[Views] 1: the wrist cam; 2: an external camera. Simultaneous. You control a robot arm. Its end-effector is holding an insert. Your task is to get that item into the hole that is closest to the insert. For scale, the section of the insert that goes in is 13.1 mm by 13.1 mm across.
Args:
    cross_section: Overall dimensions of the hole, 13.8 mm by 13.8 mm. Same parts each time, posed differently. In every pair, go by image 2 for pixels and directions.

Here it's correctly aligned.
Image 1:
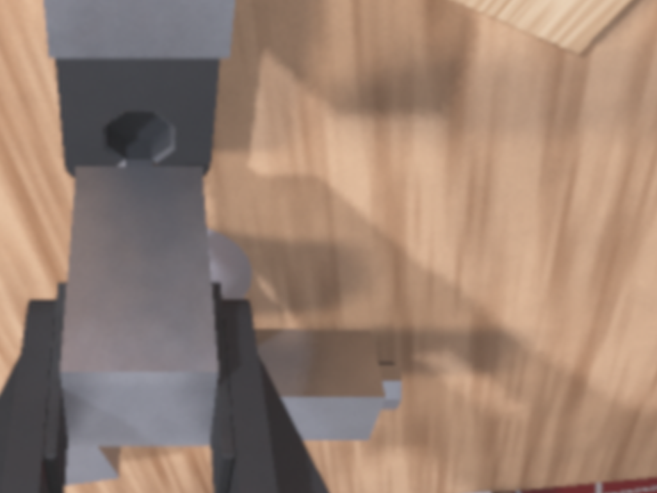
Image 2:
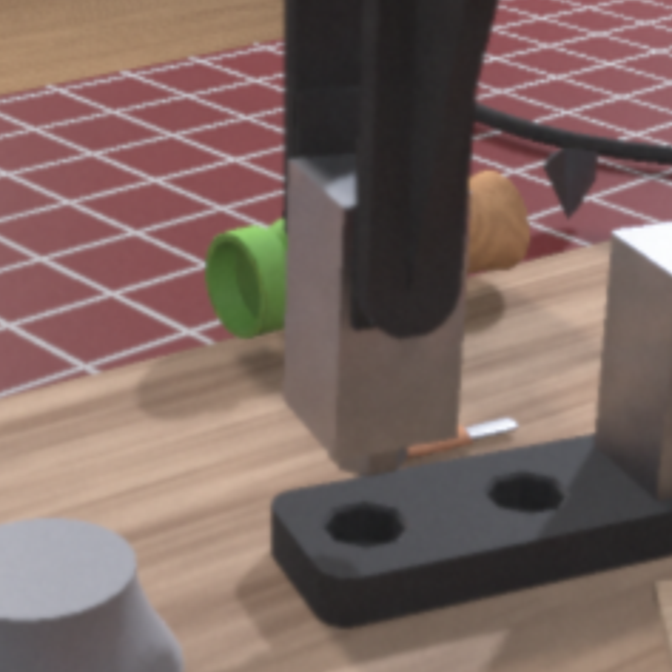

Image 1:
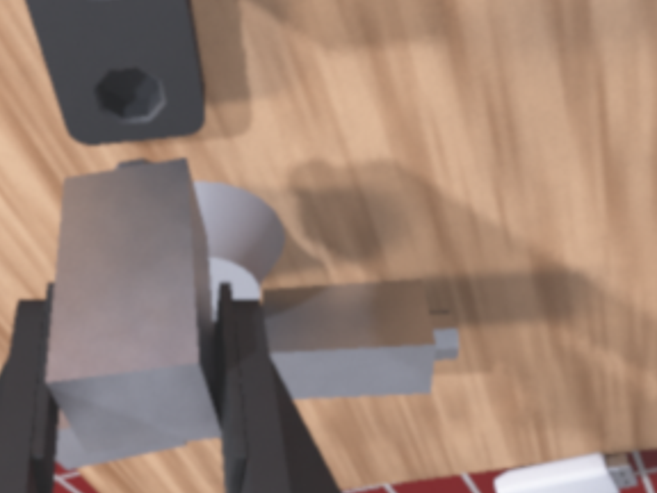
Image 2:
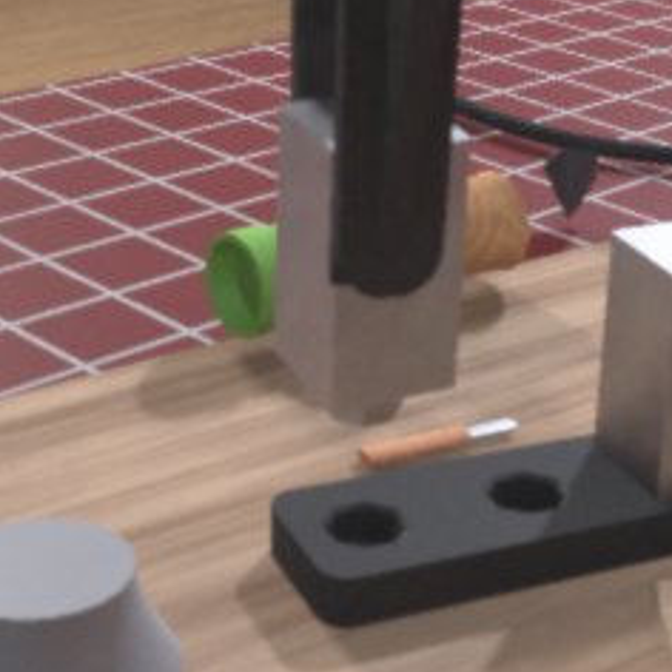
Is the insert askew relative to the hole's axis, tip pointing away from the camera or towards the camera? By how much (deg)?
Away, 4°
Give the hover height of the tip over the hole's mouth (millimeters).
25.2 mm

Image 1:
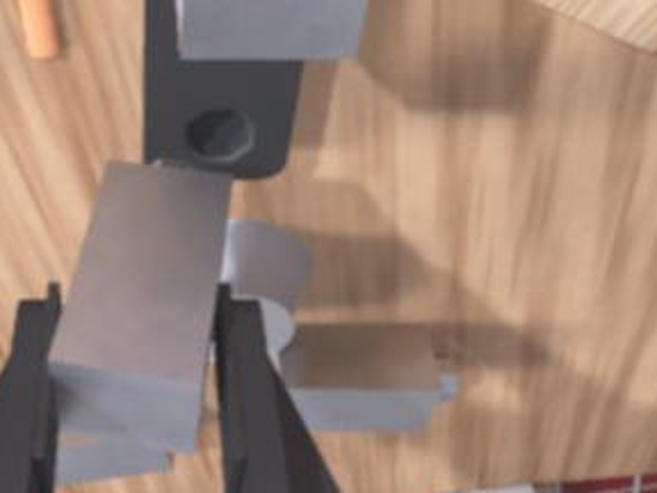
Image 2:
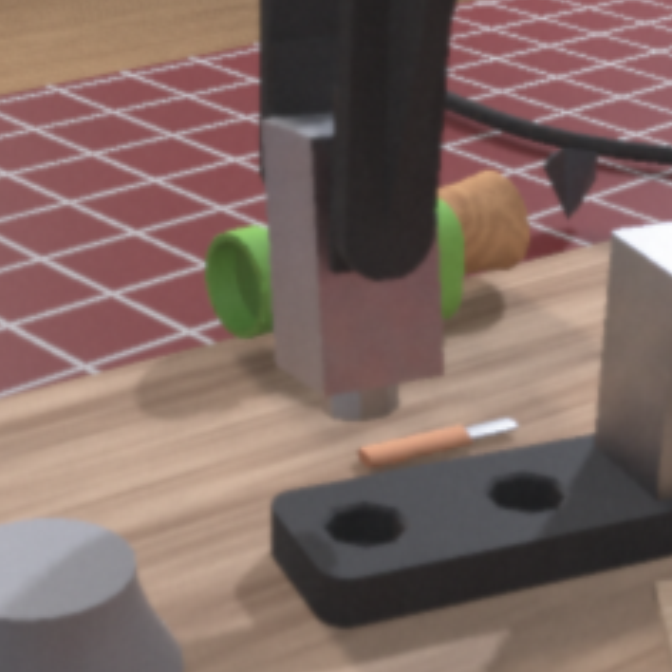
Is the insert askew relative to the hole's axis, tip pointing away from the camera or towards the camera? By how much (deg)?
Towards, 9°
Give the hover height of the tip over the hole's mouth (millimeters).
17.3 mm

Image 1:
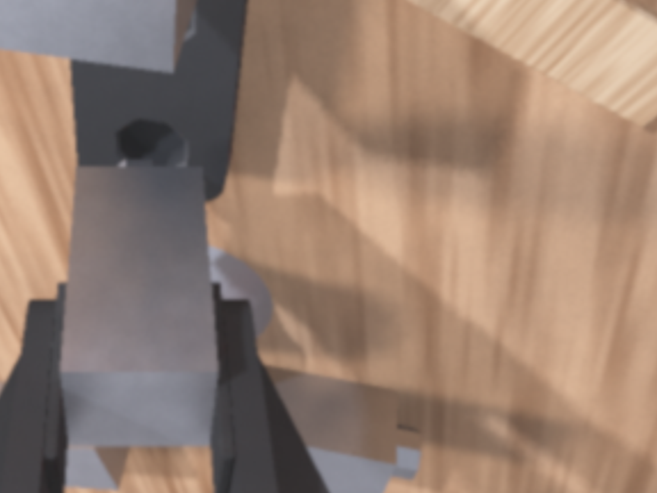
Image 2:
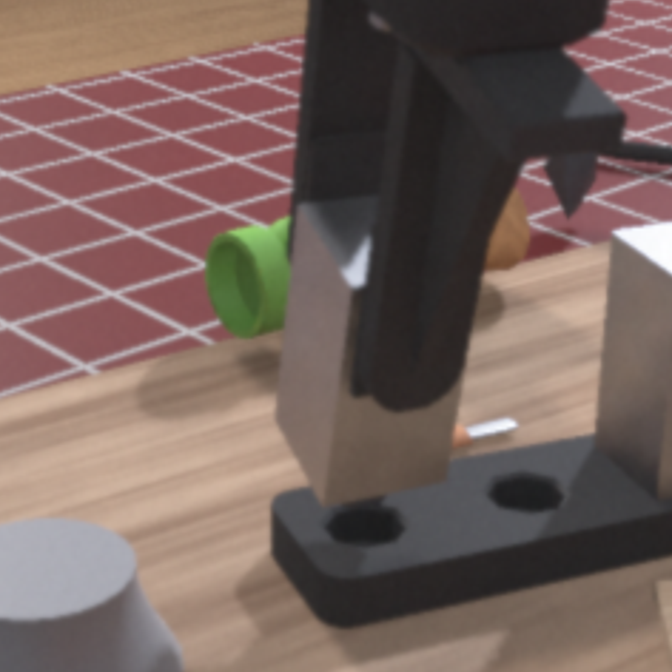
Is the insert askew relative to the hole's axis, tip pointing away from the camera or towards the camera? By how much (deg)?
Away, 12°
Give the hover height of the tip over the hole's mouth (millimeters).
8.2 mm
